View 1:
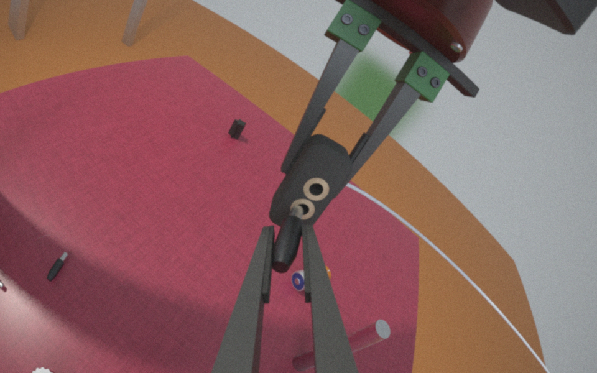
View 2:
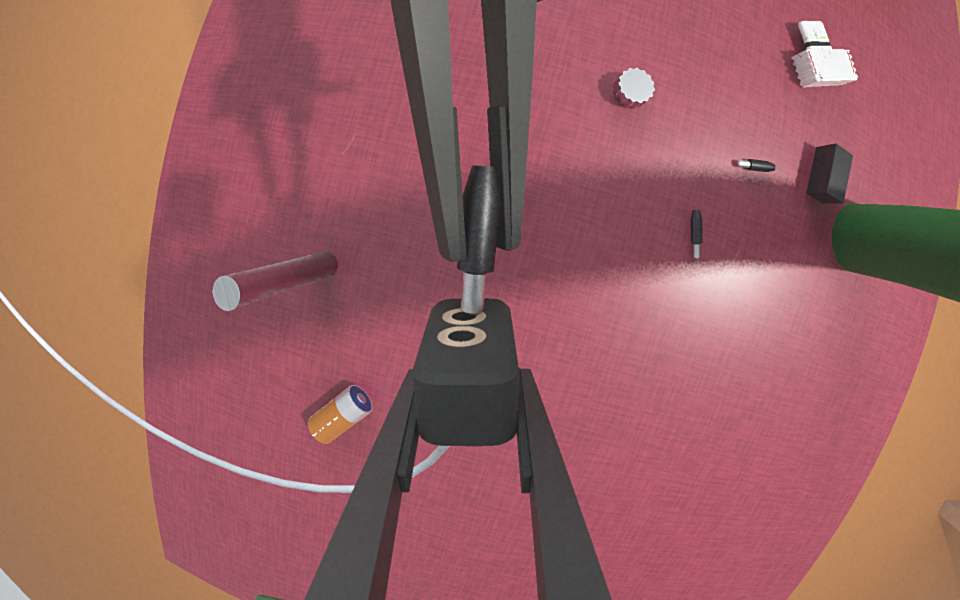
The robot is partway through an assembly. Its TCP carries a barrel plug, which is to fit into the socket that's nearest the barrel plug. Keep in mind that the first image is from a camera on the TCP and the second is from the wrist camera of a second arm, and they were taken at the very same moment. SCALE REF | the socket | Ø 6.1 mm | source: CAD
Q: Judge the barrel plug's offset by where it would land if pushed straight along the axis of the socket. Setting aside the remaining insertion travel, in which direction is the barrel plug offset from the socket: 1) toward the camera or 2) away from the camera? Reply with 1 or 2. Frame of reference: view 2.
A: 2
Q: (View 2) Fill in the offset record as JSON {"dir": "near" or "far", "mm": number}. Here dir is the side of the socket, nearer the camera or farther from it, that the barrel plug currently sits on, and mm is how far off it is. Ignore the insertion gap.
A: {"dir": "far", "mm": 0.9}
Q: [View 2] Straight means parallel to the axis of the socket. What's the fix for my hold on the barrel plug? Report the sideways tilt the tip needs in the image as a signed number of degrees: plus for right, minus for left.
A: 6°
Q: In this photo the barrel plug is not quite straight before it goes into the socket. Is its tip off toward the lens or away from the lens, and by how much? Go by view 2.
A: Toward the lens, 4°
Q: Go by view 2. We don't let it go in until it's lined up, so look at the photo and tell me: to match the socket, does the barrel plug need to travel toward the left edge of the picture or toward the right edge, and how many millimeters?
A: Toward the left edge, 1.9 mm
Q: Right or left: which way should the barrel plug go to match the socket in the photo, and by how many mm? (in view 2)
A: Left, 1.9 mm
